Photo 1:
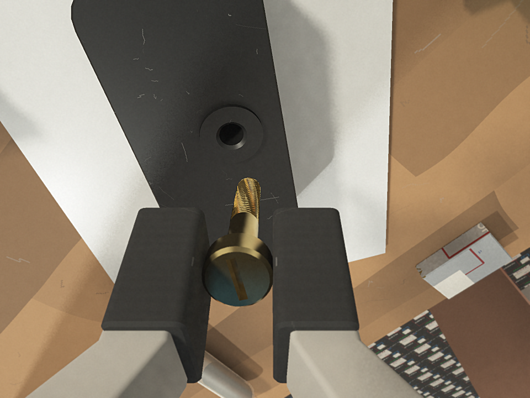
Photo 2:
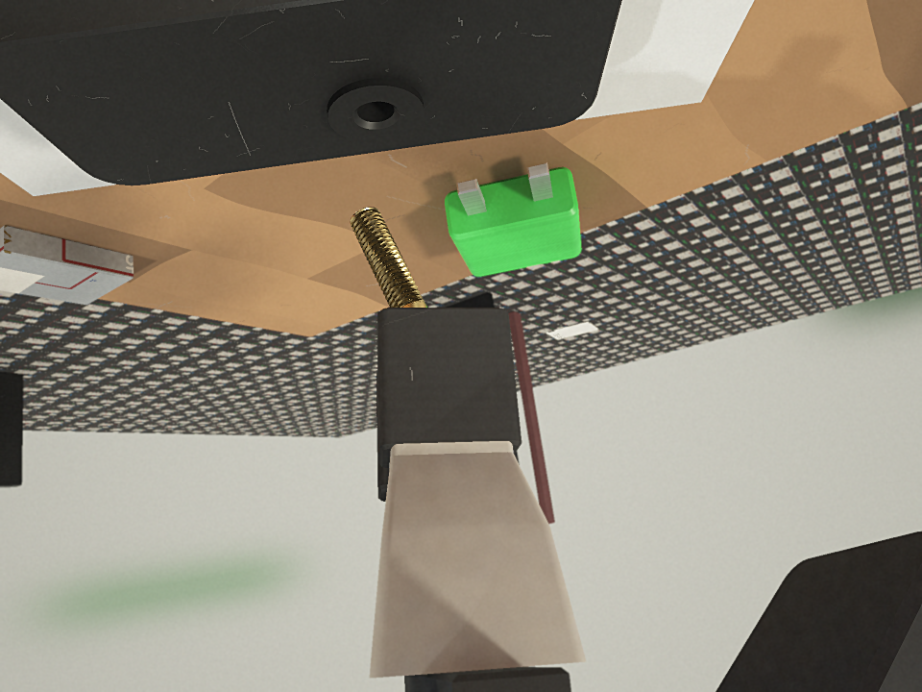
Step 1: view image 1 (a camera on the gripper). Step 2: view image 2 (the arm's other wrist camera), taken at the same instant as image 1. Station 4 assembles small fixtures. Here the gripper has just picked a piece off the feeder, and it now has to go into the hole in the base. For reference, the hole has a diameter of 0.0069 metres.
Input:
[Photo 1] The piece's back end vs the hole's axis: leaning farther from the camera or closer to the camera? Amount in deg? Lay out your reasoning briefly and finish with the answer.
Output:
If it were straight, the piece would be seen about 37° from end-on
It's seen about 21° from end-on
Its back end leans 37 - 21 = 16° closer to the camera, so its tip points farther from the camera
So: 16 degrees closer
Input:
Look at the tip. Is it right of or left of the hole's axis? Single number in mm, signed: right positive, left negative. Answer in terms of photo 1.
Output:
1.7
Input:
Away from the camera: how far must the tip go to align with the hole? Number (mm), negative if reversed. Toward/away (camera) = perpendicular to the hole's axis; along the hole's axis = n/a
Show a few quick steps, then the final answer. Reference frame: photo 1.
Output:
Photo 1: tip at [248, 188], hole at [231, 136]
Photo 2: tip at [364, 216], hole at [376, 115]
Let g be the gap along the axis, d the offset away from photo 1's camera, and s the offset to the right in photo 1
s ≈ 1.7 mm
In photo 1 it looks 13.3 mm out along the axis: 0.49 g + 0.87 d - 0.01 s = 13.3
In photo 2 it looks 17.0 mm out along the axis: 0.83 g + 0.02 d + 0.55 s = 17.0
Solving: g = 19.2 mm, d = 4.5 mm
So: -4.5
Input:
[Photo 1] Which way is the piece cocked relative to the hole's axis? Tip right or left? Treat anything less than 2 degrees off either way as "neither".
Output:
Right
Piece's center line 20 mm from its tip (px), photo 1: [244, 223]
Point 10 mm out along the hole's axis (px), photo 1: [235, 155]
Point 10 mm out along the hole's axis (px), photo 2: [382, 164]
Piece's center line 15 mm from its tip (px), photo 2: [397, 283]
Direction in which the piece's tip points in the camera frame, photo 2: [-0.43, -0.84, 0.33]
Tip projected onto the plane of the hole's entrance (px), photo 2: [353, 123]
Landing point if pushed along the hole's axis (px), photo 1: [240, 148]
